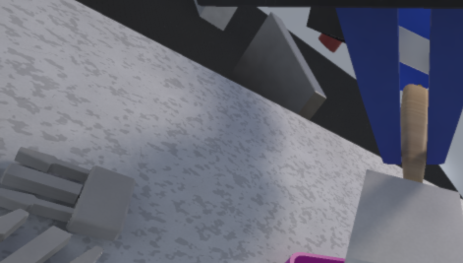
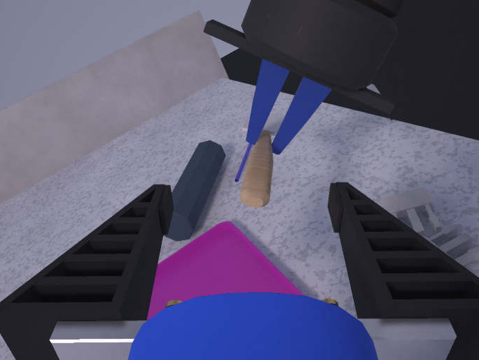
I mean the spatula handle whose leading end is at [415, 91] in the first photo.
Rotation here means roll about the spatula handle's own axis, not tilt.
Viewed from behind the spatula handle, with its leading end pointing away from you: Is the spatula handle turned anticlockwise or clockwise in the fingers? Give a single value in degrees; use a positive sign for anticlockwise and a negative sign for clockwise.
-15.5
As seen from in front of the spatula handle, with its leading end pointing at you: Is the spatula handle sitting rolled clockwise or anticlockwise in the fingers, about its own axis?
anticlockwise
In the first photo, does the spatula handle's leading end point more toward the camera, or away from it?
away
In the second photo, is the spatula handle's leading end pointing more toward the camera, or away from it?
toward
